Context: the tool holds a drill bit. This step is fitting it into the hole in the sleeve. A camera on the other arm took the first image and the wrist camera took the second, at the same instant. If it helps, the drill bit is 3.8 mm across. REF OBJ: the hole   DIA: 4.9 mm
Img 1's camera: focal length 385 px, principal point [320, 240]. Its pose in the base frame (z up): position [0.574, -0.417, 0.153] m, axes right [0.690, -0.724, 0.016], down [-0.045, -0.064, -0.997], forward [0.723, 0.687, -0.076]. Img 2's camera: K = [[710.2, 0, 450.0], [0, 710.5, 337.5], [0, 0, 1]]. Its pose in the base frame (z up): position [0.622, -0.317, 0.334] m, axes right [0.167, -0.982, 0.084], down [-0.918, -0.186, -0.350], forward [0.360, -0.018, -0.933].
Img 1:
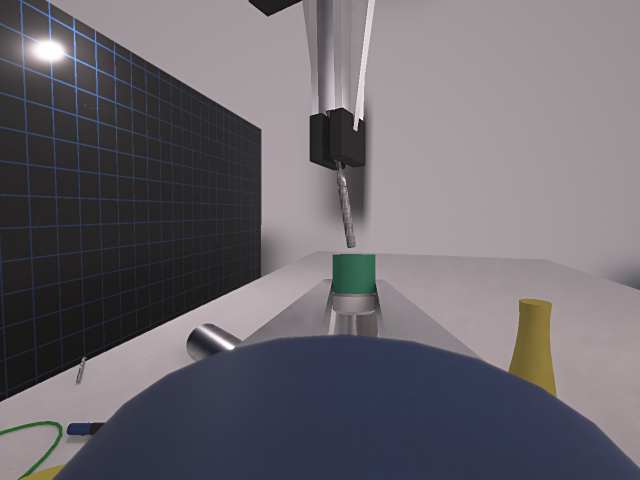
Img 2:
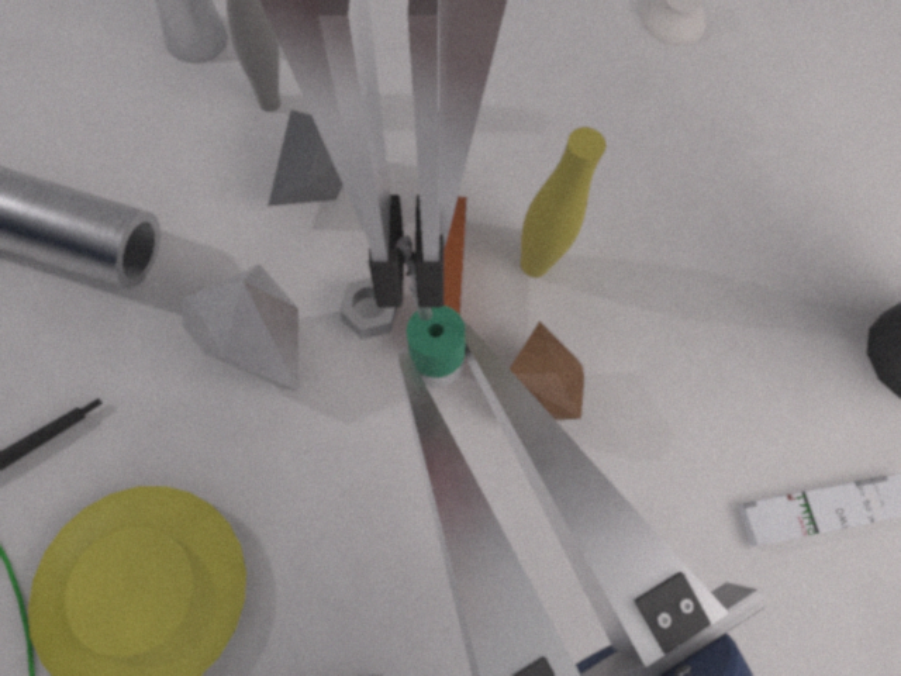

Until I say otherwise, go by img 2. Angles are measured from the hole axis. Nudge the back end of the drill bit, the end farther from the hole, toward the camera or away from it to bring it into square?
Away from it
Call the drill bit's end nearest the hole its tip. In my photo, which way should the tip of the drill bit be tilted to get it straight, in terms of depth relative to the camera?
Toward the camera
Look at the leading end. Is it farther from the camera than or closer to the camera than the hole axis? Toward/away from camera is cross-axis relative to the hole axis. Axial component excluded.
farther
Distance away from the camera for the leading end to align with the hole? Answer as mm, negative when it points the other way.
-4
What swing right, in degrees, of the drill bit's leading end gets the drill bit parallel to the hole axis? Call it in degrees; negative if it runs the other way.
-4
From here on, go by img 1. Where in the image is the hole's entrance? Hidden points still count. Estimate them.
[353, 254]
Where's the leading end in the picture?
[351, 247]
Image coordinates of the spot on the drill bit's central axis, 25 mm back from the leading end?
[342, 189]
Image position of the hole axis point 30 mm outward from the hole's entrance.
[353, 183]
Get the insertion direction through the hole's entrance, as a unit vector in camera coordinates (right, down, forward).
[-0.01, 1.00, -0.06]
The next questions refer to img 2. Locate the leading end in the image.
[425, 314]
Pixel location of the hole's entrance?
[435, 330]
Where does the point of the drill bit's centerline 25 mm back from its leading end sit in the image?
[417, 288]
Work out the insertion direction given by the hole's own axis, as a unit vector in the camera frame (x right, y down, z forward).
[0.00, 0.45, 0.89]
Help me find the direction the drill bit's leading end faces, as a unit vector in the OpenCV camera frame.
[0.05, 0.25, 0.97]
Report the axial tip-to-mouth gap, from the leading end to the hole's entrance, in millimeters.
3
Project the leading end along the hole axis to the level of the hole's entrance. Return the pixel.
[426, 320]
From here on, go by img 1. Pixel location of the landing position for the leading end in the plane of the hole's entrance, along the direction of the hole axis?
[351, 254]
